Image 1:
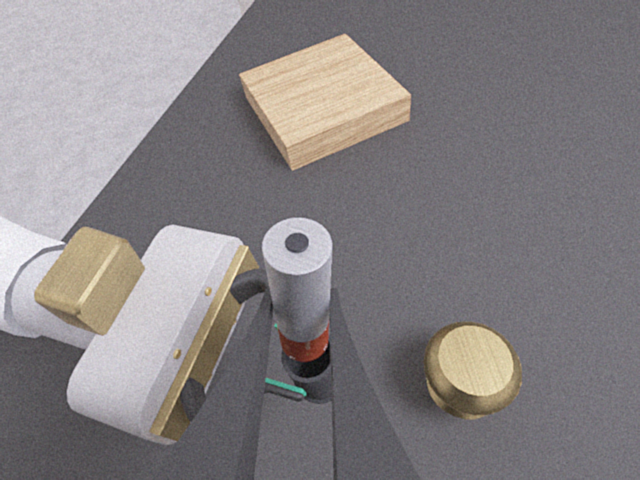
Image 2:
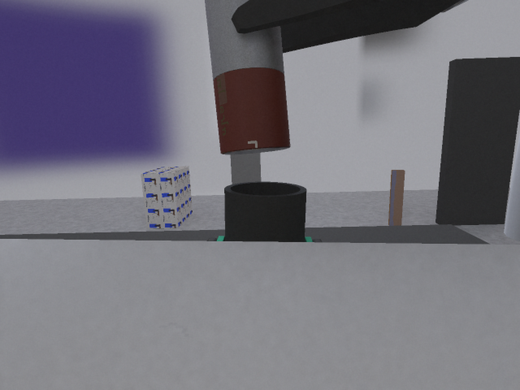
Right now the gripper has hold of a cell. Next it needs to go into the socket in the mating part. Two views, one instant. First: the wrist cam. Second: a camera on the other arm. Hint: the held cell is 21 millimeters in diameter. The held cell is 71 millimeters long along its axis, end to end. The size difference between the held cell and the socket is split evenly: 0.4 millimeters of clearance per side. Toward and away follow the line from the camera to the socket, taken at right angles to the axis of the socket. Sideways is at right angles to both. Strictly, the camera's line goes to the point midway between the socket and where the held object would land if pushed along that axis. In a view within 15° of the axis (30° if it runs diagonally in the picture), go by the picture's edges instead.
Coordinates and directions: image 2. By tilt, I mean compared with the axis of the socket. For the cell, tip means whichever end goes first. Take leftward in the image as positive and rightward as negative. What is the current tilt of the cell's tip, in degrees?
-6°
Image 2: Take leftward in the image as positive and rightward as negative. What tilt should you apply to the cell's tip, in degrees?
6°
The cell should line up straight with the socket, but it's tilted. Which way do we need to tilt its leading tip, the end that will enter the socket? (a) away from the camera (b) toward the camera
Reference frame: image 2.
a
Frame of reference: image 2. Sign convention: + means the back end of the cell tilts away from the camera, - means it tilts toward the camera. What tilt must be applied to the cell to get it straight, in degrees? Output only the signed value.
-7
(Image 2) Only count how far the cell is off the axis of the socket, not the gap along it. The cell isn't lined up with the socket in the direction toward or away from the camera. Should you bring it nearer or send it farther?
Farther
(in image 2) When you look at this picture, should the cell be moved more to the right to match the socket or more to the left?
right
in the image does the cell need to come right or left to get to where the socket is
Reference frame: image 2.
right
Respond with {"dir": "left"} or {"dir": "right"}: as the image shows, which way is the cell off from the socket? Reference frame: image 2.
{"dir": "left"}
